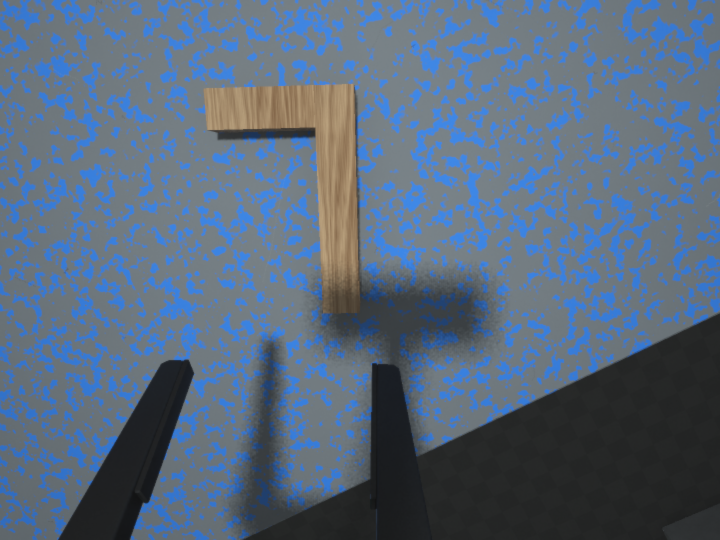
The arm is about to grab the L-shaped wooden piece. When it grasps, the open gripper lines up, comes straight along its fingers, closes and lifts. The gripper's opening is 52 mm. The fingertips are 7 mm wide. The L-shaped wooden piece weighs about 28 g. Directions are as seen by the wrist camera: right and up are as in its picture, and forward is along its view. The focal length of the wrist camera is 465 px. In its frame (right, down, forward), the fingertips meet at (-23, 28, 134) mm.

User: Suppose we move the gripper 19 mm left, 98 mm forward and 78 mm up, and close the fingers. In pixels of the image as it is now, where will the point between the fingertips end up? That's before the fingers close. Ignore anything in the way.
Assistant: (277, 169)

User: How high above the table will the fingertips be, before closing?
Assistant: 6 mm

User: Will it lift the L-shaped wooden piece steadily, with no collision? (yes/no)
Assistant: no
